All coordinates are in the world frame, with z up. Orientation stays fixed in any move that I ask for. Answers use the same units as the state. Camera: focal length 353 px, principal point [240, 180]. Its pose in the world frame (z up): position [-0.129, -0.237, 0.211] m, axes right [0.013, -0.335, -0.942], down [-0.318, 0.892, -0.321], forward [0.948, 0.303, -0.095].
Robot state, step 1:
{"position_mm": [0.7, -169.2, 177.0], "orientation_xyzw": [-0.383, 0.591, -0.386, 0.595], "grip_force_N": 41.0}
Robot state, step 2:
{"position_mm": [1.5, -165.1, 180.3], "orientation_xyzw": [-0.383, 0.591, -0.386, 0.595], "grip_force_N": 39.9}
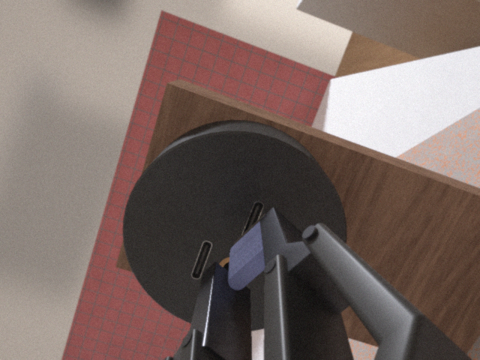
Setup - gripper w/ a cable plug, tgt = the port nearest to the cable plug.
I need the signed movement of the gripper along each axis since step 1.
[0.8, 4.1, 3.3]
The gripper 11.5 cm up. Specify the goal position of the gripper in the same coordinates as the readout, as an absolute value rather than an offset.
[1.5, -165.1, 295.3]
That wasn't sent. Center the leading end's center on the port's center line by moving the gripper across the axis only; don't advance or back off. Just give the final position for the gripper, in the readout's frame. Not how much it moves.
[1.5, -165.1, 180.2]
